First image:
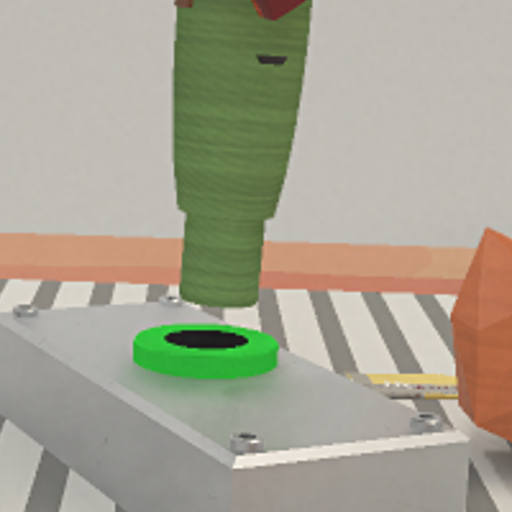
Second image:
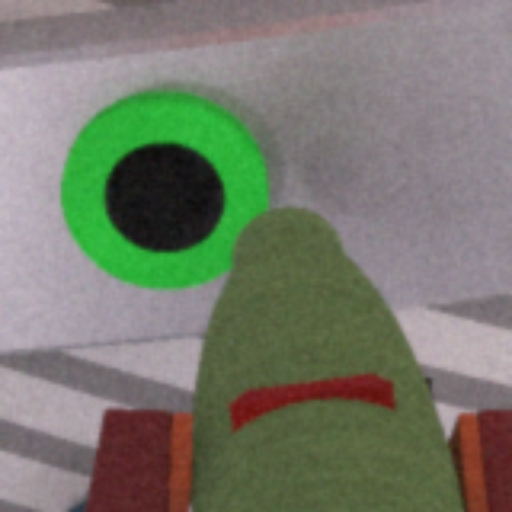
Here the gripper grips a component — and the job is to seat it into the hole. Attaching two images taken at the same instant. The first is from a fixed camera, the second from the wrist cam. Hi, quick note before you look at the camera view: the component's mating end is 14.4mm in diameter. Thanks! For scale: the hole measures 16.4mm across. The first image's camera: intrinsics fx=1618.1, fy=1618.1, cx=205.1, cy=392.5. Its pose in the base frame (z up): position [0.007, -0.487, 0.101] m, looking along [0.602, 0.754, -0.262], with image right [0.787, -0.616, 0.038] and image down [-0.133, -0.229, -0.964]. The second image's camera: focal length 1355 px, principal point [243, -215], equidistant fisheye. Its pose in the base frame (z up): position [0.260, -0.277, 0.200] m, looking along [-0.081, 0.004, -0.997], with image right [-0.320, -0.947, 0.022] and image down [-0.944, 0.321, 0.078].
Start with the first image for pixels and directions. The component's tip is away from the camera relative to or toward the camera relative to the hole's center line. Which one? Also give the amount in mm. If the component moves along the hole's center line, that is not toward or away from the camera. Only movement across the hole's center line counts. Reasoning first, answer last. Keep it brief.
The first image: tip at [218, 300], hole at [206, 339]
The second image: tip at [287, 257], hole at [164, 198]
Let g be the gap along the axis, d the offset away from the first image's camera, and s the offset to the right in the first image
s ≈ 1.9 mm
In the first image it looks 7.1 mm out along the axis: 0.97 g + 0.23 d = 7.1
In the second image it looks 16.2 mm across the axis (right is positive): -0.97 d + 0.25 s = 16.2
Solving: g = 11.2 mm, d = -16.2 mm
=> 16.2 mm toward
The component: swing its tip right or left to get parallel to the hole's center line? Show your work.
Tip at [218, 300]
30 mm back along its center line: [232, 134]
If it were straight, that would be at [224, 134]
The difference has a component of 8.2 px right
At about 5.65 px/mm, that's 8.2 / 5.65 = 1.5 mm
Its back end leans asin(1.5 / 30) = 3° that way, so its tip points left
=> Right
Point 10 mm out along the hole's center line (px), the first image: [208, 288]
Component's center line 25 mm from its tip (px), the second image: [300, 338]
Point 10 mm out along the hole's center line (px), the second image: [161, 227]
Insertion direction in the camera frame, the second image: [-0.02, -0.08, 1.00]
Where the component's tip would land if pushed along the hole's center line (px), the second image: [283, 223]
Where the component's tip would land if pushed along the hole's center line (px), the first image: [215, 360]
